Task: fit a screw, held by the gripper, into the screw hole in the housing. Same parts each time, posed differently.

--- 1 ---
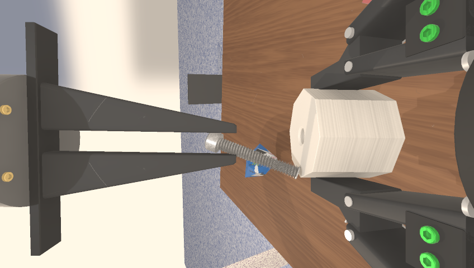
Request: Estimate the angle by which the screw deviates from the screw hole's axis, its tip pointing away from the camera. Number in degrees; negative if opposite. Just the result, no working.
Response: -15

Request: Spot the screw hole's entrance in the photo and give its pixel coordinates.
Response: (301, 136)

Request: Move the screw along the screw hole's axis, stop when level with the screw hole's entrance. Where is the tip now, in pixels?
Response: (301, 173)

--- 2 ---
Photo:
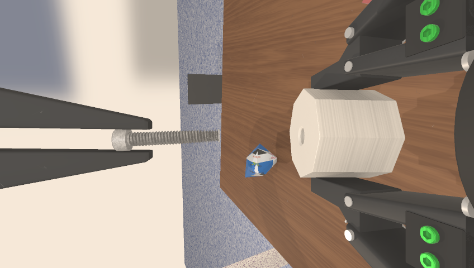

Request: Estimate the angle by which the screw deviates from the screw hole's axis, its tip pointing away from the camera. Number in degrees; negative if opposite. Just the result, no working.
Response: 1

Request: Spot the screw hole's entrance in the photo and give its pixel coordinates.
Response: (301, 136)

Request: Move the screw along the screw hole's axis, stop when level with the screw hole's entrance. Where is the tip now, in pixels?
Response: (300, 136)

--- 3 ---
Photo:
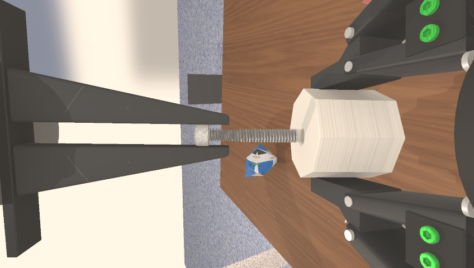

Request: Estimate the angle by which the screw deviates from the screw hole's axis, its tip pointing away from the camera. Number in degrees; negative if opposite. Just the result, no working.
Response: 0

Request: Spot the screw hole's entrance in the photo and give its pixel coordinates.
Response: (301, 136)

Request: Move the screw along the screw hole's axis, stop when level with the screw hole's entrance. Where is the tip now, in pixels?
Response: (301, 136)

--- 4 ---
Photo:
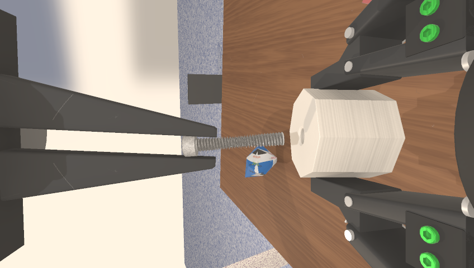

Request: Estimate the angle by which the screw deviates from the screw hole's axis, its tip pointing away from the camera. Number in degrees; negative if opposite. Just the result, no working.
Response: -3

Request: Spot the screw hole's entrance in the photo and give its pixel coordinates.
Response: (301, 136)

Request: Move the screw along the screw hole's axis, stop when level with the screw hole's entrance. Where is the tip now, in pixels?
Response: (300, 138)

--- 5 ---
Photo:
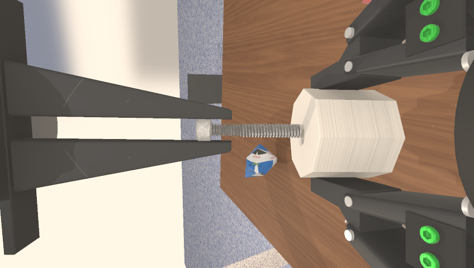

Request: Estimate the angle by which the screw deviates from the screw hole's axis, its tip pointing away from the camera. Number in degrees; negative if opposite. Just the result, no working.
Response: 0

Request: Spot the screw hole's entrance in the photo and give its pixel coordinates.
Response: (301, 136)

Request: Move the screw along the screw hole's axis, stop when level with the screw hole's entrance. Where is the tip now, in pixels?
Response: (302, 131)

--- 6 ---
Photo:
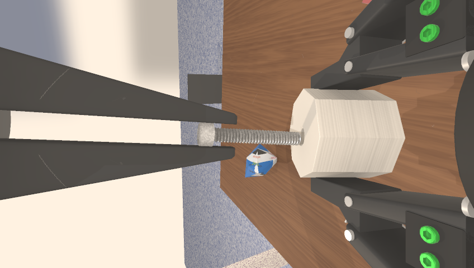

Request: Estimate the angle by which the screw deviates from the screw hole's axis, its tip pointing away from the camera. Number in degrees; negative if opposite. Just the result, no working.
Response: 13

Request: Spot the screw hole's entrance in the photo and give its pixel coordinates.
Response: (301, 136)

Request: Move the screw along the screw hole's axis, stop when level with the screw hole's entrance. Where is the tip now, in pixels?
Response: (300, 138)

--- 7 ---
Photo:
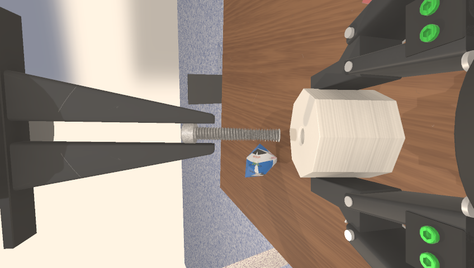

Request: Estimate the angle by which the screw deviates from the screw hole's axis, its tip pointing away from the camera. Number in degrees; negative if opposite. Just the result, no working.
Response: -8

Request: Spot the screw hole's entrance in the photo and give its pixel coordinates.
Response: (301, 136)

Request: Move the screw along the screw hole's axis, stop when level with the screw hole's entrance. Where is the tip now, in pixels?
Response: (299, 135)

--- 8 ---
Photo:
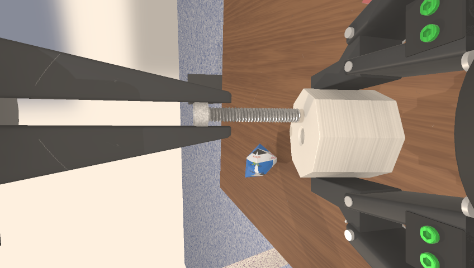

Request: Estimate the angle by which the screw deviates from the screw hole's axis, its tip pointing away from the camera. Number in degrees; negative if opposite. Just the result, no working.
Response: 9

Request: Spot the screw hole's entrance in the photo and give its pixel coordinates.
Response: (301, 136)

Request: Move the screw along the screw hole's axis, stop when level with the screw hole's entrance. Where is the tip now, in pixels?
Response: (303, 115)
